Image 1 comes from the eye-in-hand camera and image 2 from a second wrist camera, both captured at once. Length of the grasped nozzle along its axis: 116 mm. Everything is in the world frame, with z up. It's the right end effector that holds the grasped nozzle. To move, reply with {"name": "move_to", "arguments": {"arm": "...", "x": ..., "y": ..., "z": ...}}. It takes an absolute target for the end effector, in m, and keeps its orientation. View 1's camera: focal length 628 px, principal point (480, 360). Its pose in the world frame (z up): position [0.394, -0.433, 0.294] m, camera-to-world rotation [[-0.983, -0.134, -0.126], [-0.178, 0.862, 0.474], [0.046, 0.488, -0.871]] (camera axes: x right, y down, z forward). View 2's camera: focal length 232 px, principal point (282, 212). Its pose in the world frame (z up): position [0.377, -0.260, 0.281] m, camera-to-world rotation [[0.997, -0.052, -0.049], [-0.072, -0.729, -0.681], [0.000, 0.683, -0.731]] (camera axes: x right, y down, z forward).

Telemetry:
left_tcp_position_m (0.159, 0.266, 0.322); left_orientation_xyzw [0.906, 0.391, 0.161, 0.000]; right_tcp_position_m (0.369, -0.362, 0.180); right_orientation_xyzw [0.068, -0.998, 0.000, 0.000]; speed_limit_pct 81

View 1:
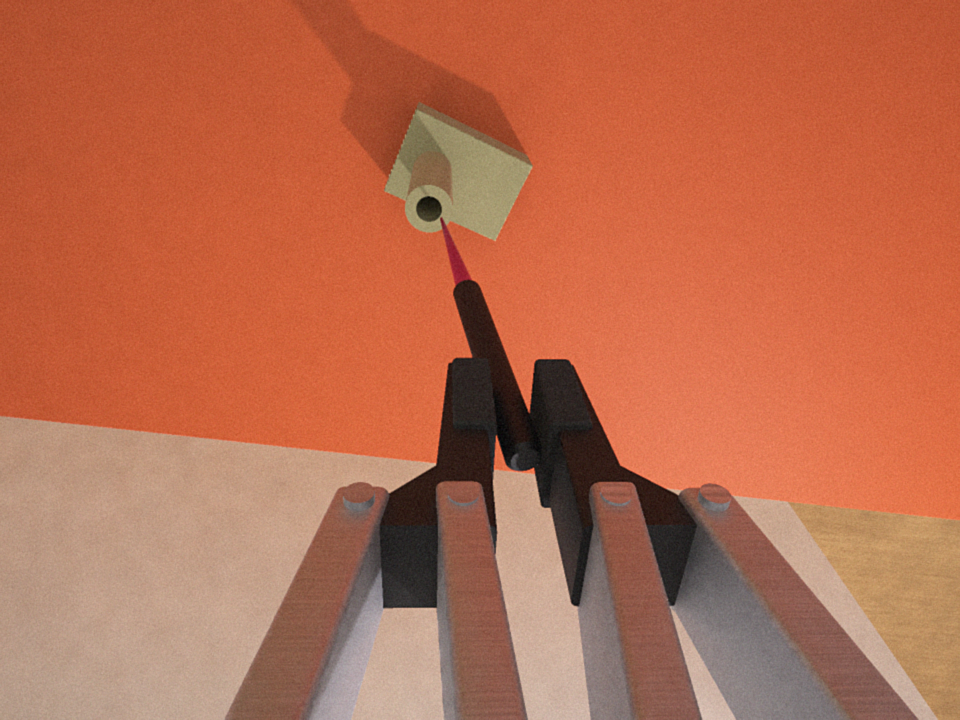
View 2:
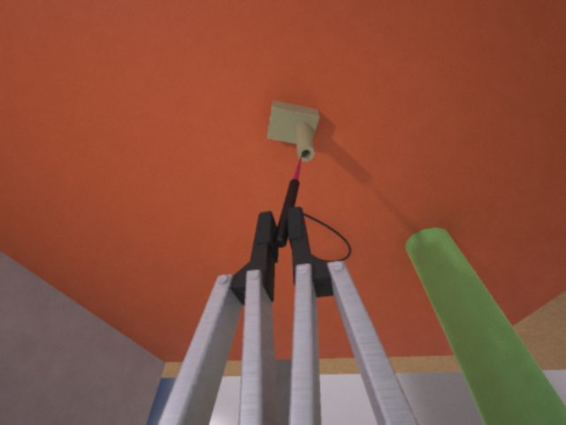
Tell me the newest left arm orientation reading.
[0.906, 0.391, 0.161, 0.000]

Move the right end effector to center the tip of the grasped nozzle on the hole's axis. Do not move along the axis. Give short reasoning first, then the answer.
Now at (0.369, -0.362, 0.180)
Move by (0.004, -0.001, 0.000)
x: 0.369 + 0.004 = 0.373
y: -0.362 - 0.001 = -0.363
z: 0.180 + 0.000 = 0.180
Final answer: {"name": "move_to", "arguments": {"arm": "right", "x": 0.373, "y": -0.363, "z": 0.180}}
